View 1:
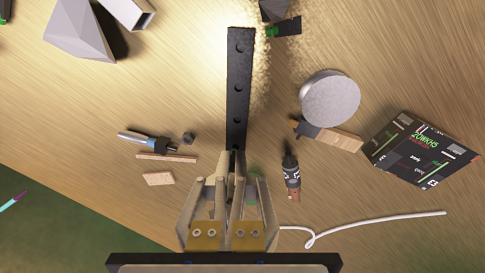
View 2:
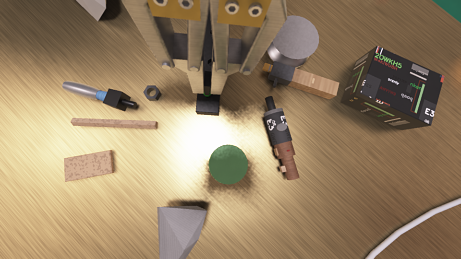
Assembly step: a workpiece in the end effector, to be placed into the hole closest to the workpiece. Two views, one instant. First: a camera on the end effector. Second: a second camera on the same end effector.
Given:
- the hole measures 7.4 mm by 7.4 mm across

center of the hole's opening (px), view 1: (235, 146)
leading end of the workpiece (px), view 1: (234, 151)
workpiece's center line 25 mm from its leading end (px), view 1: (232, 166)
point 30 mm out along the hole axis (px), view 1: (231, 166)
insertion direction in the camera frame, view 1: [0.09, -0.54, 0.84]
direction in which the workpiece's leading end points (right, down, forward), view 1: [0.00, -0.50, 0.87]
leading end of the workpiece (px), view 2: (207, 93)
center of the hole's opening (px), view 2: (208, 94)
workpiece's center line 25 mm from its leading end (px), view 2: (207, 79)
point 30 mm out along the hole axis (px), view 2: (205, 80)
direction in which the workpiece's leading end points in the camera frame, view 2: [-0.14, 0.20, 0.97]
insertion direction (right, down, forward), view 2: [-0.05, 0.16, 0.99]
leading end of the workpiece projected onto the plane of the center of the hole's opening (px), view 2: (207, 95)
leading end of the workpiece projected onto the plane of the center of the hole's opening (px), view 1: (234, 147)
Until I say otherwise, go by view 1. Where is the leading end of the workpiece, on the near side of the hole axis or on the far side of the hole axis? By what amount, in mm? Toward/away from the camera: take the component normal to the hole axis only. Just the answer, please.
far side, 1 mm
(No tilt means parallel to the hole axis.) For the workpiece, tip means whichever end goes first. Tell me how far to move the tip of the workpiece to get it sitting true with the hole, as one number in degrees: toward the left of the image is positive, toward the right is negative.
-4.7°
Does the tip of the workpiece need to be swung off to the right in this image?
Yes.
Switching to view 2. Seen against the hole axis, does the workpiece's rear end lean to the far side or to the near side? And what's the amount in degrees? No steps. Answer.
far side, 1.4°
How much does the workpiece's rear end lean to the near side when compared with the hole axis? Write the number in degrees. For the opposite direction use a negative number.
-1.4
